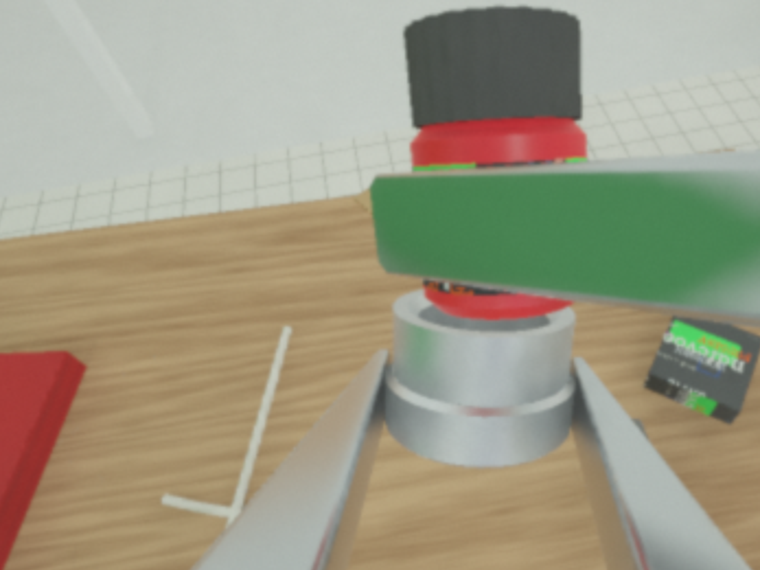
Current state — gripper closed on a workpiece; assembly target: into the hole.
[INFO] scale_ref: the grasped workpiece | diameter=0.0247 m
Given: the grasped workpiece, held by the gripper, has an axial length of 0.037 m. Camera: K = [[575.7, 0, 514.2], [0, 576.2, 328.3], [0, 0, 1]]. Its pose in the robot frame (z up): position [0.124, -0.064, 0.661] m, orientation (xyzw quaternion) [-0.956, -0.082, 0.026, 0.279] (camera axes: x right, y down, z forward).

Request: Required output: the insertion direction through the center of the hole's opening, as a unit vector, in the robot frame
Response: [0.04, -0.64, -0.77]
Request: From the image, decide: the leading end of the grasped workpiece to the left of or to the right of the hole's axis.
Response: Right
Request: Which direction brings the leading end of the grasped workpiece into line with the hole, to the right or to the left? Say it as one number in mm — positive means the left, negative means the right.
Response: 3.8
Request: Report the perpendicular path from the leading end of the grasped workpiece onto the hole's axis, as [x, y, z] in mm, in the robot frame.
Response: [-7.9, 20.3, -17.2]
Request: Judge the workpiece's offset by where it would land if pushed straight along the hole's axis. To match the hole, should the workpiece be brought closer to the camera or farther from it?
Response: Farther
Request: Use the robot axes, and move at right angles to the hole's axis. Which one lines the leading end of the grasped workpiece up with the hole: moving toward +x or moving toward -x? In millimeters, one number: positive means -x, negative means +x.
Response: 7.9
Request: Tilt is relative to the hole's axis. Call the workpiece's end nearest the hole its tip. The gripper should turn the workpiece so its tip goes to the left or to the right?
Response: So the tip goes to the left.
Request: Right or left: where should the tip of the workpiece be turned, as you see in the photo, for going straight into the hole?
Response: left
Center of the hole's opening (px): (485,307)
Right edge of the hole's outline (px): (550,311)
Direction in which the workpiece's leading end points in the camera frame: [0.05, 0.96, 0.28]
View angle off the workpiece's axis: 76 degrees
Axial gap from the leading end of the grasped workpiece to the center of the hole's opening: 9.2 mm
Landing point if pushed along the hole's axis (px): (503,357)
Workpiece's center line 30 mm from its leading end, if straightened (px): (521,86)
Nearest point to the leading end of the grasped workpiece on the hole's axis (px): (487,263)
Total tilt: 7 degrees
